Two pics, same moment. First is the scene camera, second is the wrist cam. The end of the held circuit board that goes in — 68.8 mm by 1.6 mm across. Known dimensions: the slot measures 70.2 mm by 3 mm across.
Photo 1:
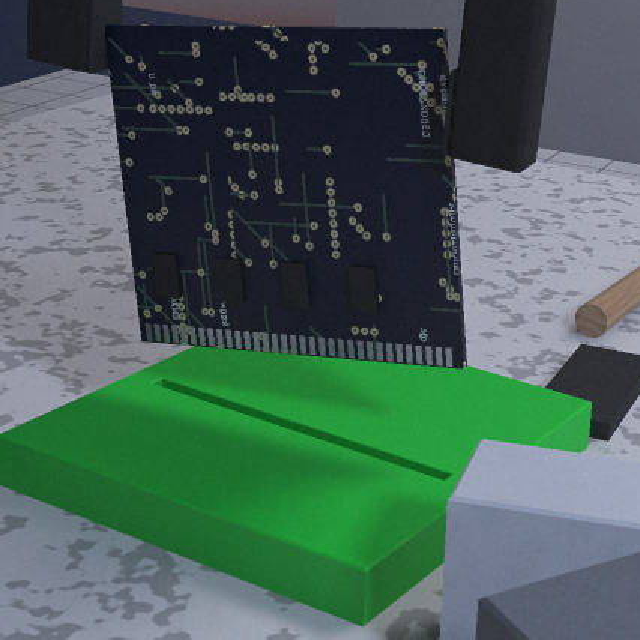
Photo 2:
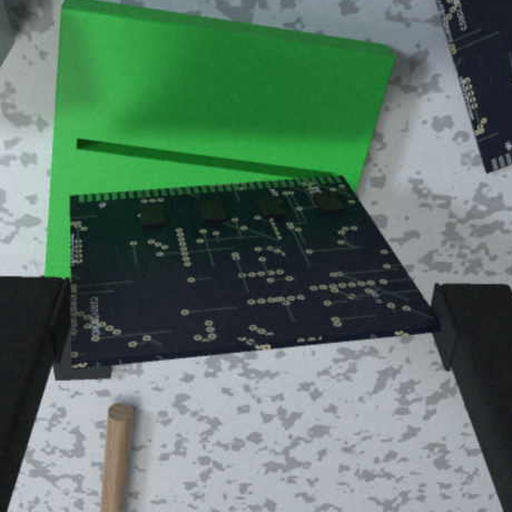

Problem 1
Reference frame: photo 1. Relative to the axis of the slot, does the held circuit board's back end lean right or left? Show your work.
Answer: Leading end at (298, 353)
50 mm back along its center line: (275, 95)
If it were straight, that would be at (304, 98)
The difference has a component of 29.9 px left
At about 5.62 px/mm, that's 29.9 / 5.62 = 5.3 mm
Its back end leans asin(5.3 / 50) = 6° that way, so its leading end points right
So: left
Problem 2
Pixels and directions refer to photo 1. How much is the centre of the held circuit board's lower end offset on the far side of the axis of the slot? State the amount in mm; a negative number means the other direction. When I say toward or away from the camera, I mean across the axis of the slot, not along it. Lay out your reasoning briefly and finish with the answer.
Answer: Photo 1: leading end at (298, 353), slot at (295, 426)
Photo 2: leading end at (209, 187), slot at (209, 161)
Let g be the gap along the axis, d the offset away from photo 1's camera, and s the offset to the right in photo 1
s ≈ 0.3 mm
In photo 1 it looks 13.7 mm out along the axis: 0.9 g + 0.44 d = 13.7
In photo 2 it looks 6.4 mm out along the axis: 0.44 g + 0.82 d + 0.37 s = 6.4
Solving: g = 15.6 mm, d = -0.7 mm
So: -0.7
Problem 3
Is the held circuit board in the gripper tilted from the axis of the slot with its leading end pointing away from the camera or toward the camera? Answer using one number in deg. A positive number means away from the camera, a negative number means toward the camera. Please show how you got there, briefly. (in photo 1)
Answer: If it were straight, the held circuit board would be seen about 67° from end-on
It's seen about 70° from end-on
Its back end leans 70 - 67 = 3° away from the camera, so its leading end points toward the camera
So: -3
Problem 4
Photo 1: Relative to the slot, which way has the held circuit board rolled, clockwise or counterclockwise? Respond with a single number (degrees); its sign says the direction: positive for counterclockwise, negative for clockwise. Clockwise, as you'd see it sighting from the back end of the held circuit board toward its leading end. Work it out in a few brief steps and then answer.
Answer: Across its leading end, its midline runs from (149, 340) to (458, 367)
Matched to the slot, that would run from (166, 332) to (445, 377)
So it's rolled about 9° counterclockwise
So: 9
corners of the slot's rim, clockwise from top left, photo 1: (152, 382), (162, 377), (452, 473), (443, 479)
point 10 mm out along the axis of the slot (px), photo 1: (296, 378)
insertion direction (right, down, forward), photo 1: [-0.08, 0.95, 0.30]
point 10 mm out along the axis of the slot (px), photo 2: (210, 178)
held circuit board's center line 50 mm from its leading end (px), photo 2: (249, 306)
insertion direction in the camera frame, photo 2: [-0.03, -0.53, 0.85]
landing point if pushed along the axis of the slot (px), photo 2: (207, 160)
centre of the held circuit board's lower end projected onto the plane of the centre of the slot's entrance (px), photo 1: (297, 427)
